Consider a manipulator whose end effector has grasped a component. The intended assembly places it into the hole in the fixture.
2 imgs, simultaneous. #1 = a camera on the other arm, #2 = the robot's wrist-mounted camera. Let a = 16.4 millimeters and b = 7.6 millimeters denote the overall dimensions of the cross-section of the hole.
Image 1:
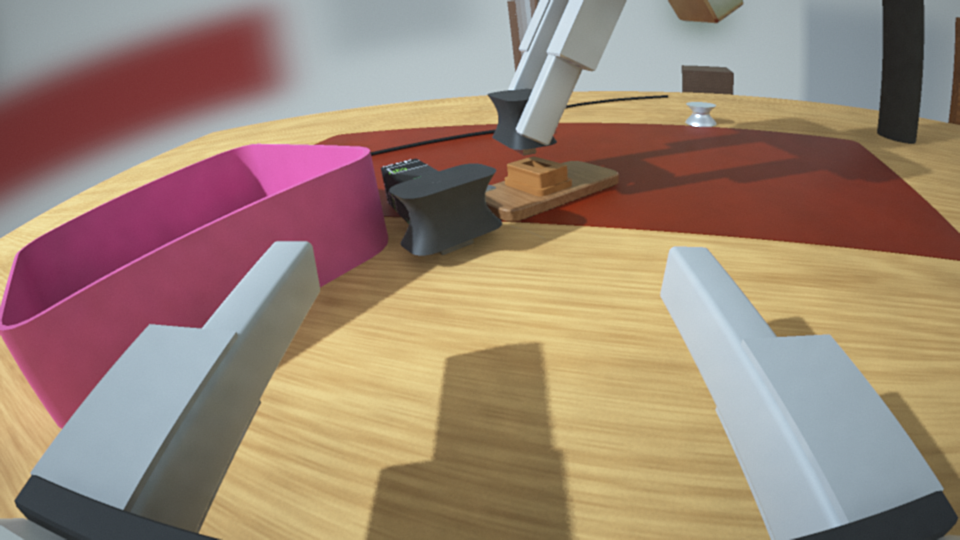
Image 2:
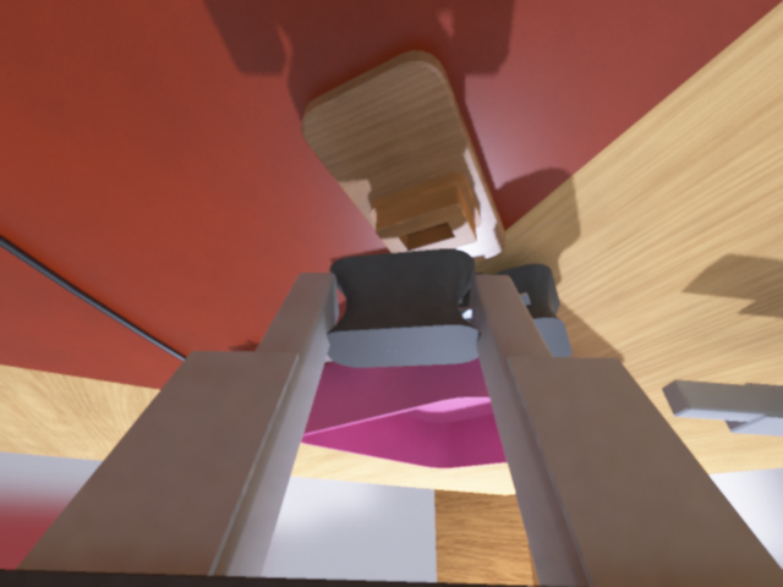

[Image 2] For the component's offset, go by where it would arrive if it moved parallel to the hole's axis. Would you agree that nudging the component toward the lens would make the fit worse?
No
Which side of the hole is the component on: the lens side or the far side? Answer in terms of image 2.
the far side
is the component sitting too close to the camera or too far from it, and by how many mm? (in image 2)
too far from the camera, 3.9 mm
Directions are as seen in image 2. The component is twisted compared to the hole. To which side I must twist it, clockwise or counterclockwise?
Counterclockwise
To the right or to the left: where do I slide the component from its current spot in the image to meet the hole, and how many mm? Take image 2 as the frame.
To the right, 7.5 mm
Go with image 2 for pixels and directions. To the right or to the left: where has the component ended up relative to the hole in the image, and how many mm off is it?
To the left, 7.5 mm
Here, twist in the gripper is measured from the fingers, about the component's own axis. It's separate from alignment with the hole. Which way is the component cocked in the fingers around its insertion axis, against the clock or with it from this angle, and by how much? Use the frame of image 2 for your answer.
Against the clock, 9°
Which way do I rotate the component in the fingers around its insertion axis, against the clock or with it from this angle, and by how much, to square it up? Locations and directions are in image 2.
With the clock, 9°
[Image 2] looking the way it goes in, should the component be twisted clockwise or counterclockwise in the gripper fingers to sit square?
clockwise
